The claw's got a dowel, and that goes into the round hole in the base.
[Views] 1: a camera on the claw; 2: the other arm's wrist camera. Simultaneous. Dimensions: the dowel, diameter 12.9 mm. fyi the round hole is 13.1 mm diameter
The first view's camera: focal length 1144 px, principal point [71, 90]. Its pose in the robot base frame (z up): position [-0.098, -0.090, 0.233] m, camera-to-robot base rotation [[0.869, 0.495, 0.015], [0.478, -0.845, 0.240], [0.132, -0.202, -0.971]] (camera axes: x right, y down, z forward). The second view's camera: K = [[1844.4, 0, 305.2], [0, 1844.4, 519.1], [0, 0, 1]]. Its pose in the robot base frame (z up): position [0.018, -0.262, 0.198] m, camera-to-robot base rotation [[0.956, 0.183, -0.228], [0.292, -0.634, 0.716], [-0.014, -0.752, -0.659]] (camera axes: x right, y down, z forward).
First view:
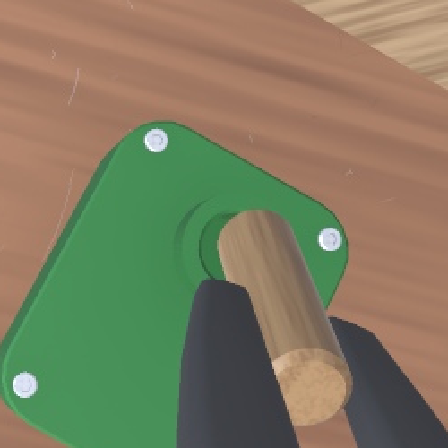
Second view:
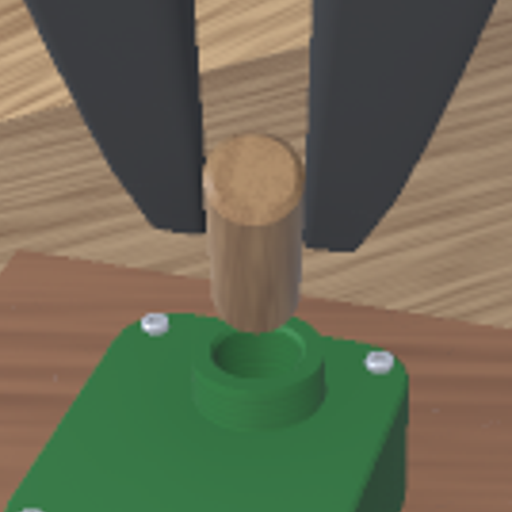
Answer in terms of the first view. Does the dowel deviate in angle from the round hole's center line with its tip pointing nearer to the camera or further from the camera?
Further
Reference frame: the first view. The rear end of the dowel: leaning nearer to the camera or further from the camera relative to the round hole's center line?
Nearer
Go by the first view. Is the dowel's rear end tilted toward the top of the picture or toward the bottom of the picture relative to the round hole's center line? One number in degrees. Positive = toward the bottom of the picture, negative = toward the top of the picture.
31.5
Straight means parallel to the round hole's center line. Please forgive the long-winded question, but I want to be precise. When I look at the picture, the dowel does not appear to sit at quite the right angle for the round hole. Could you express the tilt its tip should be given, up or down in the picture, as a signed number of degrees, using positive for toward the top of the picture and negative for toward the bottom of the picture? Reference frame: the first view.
-31.5°
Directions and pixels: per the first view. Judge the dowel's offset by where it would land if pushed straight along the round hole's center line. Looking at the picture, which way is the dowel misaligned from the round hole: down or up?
Up
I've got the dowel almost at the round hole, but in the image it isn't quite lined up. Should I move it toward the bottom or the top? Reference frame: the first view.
bottom
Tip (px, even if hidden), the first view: [254, 239]
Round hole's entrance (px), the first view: [238, 249]
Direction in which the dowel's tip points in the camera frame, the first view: [-0.02, -0.38, 0.92]
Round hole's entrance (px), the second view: [257, 349]
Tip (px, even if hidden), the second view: [256, 294]
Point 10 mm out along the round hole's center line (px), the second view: [255, 294]
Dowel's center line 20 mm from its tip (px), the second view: [255, 241]
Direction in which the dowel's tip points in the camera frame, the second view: [-0.02, 0.25, 0.97]
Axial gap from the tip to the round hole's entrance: 9.2 mm
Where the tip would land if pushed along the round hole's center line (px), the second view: [258, 345]
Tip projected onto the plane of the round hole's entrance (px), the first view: [239, 243]
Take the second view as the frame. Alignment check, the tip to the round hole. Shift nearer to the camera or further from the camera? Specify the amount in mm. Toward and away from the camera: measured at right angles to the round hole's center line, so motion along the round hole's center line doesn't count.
1.0 mm nearer
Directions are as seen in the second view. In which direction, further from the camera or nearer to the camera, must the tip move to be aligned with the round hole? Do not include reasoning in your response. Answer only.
Nearer
